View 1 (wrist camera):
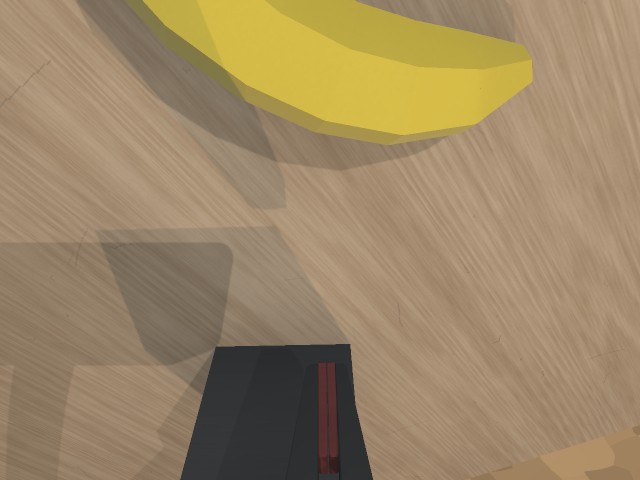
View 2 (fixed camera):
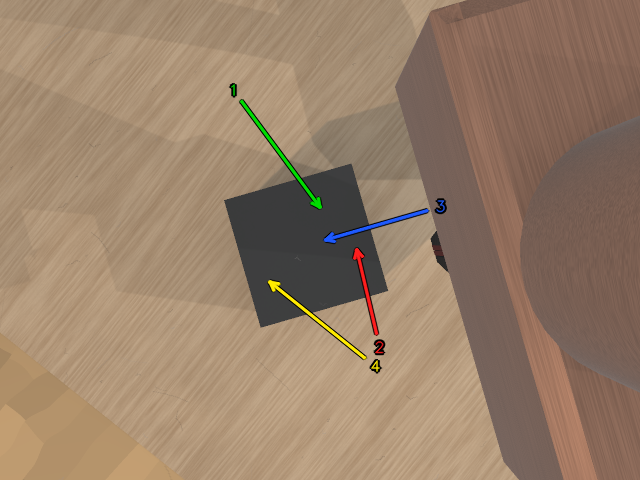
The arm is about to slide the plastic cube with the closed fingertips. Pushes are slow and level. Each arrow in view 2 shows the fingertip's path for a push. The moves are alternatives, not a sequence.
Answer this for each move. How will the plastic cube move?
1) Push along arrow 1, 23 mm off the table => It slides, and turns clockwise by about 10° (seen from above).
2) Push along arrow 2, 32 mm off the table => It slides, and turns counterclockwise by about 25° (seen from above).
